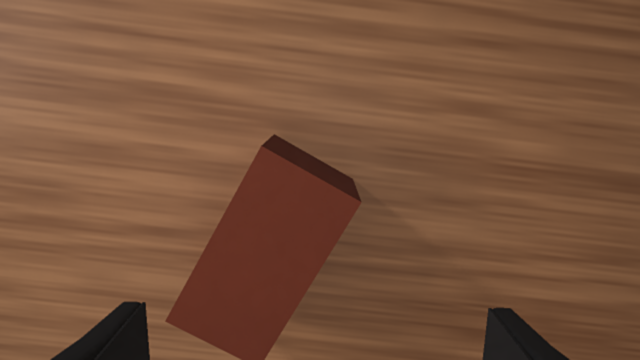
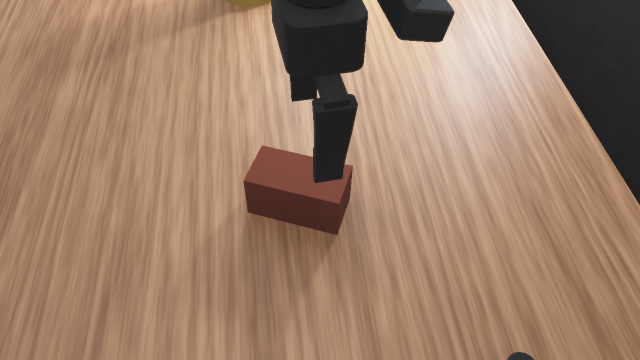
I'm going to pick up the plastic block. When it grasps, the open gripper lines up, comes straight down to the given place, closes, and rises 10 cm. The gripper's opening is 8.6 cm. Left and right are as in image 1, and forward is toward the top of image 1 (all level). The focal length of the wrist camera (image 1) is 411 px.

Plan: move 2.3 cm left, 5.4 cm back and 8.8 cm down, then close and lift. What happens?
It slips out as the fingers close.

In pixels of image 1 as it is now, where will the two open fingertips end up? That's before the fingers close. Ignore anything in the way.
[185, 333] and [359, 336]

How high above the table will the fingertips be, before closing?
3.0 cm

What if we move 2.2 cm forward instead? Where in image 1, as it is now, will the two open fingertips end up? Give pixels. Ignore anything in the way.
[141, 261] and [491, 266]

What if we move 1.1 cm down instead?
[165, 316] and [468, 321]
